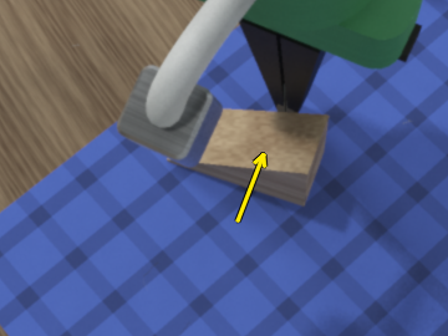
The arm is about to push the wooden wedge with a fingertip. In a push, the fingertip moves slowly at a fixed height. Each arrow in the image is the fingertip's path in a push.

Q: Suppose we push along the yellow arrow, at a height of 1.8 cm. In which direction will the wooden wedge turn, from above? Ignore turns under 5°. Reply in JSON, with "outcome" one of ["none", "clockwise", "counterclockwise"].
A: {"outcome": "none"}

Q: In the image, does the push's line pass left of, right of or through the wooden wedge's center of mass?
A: Through it

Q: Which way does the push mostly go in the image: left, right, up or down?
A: up

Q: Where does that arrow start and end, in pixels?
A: From (237, 220) to (263, 154)
